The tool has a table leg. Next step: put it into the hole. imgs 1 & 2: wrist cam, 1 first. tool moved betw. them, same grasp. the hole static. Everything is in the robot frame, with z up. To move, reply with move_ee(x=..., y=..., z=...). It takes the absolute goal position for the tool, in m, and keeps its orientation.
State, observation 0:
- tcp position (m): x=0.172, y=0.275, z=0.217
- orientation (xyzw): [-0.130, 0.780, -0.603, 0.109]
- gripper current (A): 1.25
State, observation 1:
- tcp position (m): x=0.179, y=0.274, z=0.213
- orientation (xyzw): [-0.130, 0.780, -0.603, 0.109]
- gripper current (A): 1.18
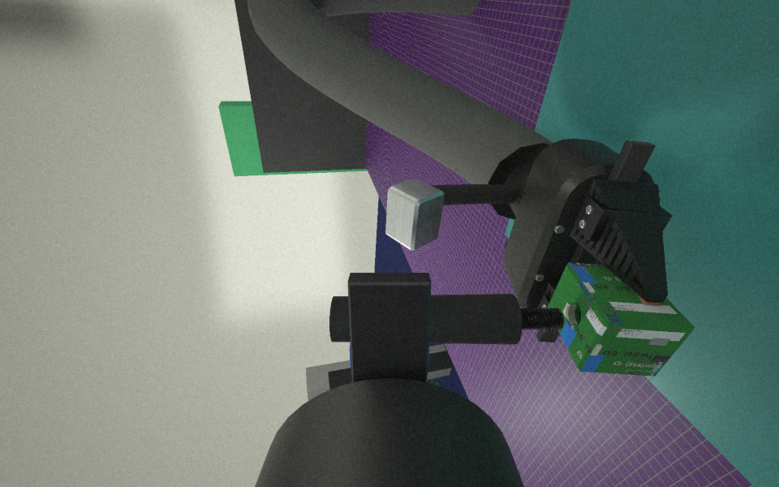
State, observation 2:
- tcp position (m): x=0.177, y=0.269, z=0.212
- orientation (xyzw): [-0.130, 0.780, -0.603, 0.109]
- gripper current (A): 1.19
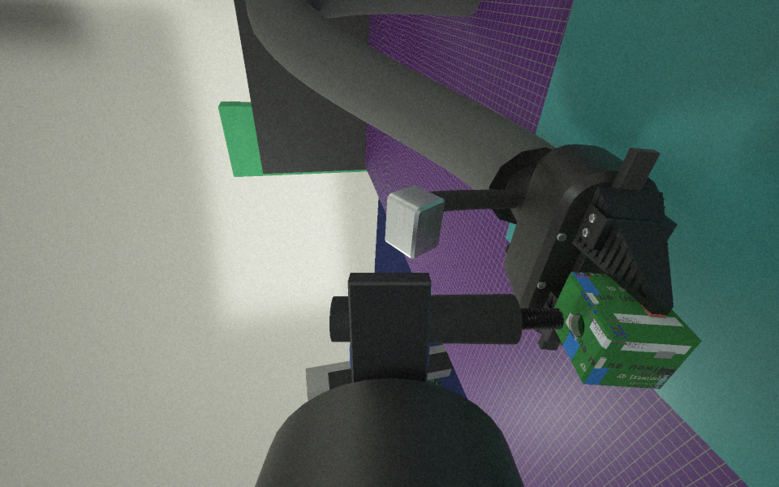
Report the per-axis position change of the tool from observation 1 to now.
x=-0.002, y=-0.005, z=-0.001
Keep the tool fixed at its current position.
move_ee(x=0.177, y=0.269, z=0.212)
